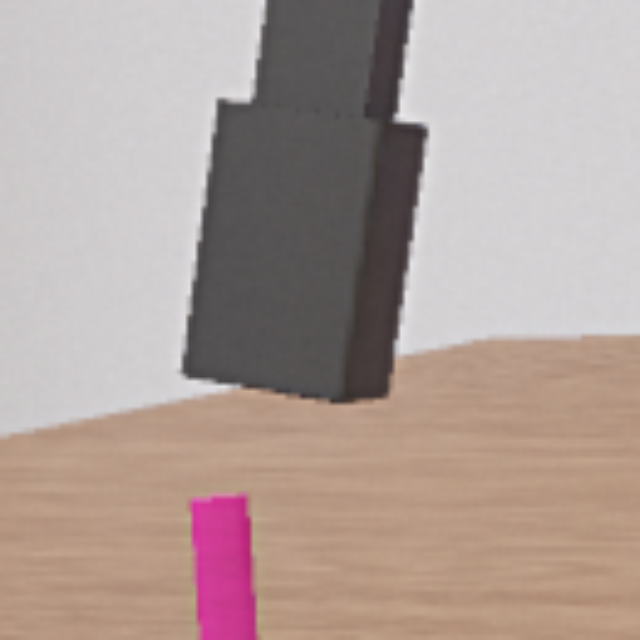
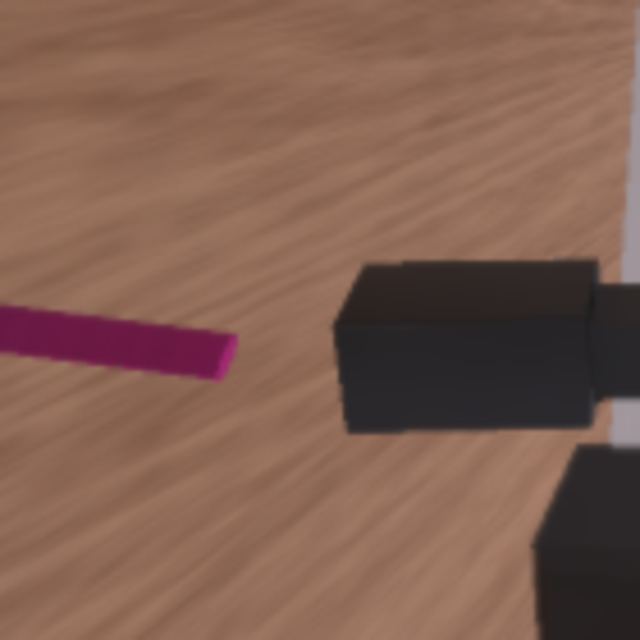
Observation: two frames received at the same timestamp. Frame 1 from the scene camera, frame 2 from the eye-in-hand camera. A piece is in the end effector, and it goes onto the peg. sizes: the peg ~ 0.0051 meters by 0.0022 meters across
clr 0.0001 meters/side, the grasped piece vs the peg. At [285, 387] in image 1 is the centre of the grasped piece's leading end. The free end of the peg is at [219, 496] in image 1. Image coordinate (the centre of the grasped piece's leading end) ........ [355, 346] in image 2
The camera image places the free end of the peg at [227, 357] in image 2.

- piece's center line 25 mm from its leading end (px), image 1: [327, 86]
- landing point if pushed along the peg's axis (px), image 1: [291, 496]
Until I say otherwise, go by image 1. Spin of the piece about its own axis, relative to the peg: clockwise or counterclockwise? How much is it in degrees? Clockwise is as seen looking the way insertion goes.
clockwise, 33°
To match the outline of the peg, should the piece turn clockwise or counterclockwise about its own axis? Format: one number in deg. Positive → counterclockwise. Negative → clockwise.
+33
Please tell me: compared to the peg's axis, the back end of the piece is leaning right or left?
right
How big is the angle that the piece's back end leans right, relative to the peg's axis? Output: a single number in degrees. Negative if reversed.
+12
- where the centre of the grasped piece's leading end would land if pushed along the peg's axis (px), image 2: [262, 334]
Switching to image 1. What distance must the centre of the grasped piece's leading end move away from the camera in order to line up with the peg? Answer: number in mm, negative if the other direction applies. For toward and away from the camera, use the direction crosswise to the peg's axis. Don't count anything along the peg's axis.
+3.6
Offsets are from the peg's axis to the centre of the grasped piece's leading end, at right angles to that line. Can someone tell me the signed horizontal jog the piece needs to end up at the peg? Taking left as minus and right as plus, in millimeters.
-6.1 mm
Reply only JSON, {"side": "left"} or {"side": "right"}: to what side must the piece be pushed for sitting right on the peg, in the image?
{"side": "left"}
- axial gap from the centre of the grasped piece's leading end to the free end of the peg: 9.2 mm
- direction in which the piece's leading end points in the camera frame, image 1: [-0.12, 0.97, 0.20]
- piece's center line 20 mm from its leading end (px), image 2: [565, 342]
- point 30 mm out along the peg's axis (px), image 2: [544, 396]
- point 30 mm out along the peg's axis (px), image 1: [195, 141]
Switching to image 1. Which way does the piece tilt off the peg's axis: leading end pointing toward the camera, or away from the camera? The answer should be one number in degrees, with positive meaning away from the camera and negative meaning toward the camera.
+1
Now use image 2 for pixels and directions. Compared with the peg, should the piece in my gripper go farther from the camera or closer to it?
It should go closer to the camera.
